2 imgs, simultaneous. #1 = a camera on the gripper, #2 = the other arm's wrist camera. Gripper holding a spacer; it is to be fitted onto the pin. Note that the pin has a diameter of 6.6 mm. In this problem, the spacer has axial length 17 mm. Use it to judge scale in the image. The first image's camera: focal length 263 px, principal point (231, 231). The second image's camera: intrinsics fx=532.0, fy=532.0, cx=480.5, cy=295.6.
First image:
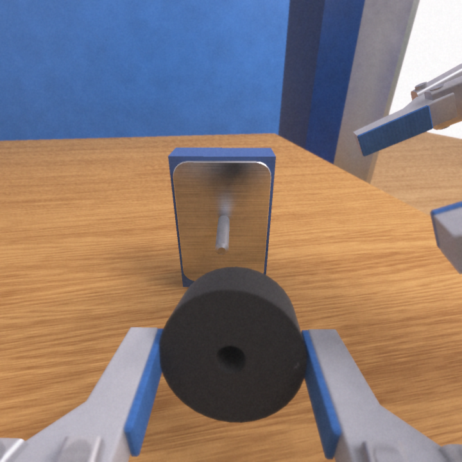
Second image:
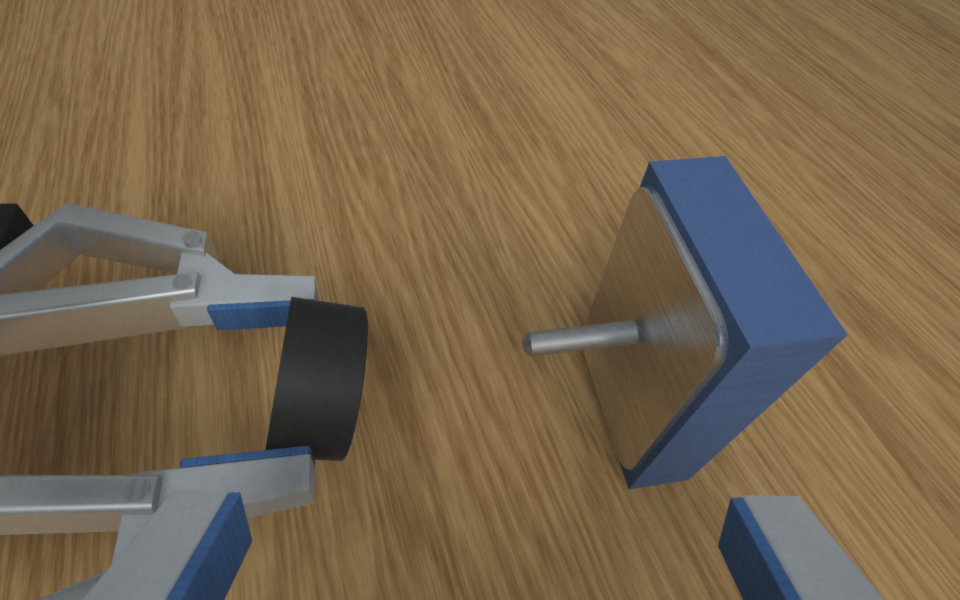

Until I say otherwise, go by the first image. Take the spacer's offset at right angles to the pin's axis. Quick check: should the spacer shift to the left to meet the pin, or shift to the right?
It should shift to the left.

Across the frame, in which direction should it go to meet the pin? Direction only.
left

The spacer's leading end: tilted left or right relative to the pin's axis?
right

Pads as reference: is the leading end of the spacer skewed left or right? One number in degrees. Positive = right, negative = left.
+5

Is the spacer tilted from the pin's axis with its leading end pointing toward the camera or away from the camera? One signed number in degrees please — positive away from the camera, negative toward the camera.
+18

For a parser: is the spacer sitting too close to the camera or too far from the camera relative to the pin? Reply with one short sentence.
It is too close to the camera.

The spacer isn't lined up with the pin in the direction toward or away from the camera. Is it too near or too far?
Too near
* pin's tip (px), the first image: (221, 250)
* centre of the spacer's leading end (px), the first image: (235, 322)
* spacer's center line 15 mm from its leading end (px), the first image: (231, 353)
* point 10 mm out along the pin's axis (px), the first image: (220, 263)
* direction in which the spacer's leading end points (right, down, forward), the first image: [0.09, -0.19, 0.98]
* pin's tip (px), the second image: (523, 345)
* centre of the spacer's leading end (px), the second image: (352, 382)
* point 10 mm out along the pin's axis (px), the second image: (487, 349)
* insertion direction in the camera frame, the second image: [0.99, -0.10, 0.14]
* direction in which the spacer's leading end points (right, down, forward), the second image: [0.93, 0.16, 0.33]
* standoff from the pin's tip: 45.3 mm
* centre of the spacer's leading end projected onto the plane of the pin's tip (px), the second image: (529, 360)
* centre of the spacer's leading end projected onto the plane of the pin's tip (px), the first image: (235, 246)
